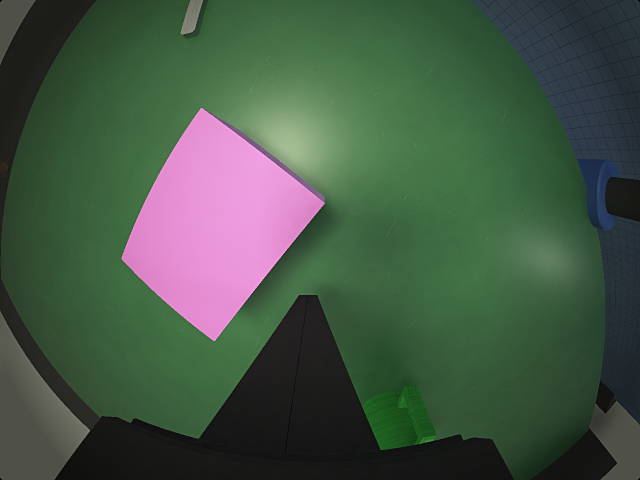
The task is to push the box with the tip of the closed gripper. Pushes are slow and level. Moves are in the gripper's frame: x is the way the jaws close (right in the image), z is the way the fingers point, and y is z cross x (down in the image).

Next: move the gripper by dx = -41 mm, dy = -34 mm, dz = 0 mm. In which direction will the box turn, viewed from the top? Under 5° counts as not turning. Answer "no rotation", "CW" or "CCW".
no rotation
